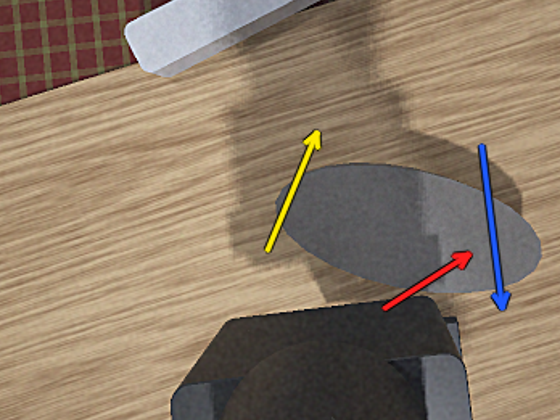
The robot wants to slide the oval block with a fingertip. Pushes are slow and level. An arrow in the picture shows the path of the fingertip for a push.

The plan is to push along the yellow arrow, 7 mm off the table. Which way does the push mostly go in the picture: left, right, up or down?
up

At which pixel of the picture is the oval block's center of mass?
(405, 224)

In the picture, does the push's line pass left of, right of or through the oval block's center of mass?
Left of it

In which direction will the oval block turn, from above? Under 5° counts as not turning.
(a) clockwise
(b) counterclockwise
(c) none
a
